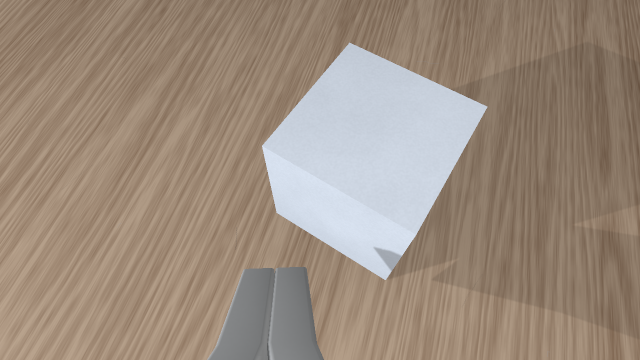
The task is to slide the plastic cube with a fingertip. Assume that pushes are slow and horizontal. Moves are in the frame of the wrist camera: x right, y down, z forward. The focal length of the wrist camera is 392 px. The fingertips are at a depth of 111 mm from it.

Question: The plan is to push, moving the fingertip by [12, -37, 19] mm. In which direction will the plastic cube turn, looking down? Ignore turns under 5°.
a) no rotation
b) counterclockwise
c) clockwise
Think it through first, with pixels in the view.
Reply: The push goes from [276, 293] to [318, 165].
In the view, it goes mostly up.
The center of mass is at [368, 166]. Projected to the push's height, it's at [371, 152].
The push's line passes left of the center of mass.
Pushing up, left of the center of mass, turns it clockwise.
Answer: c
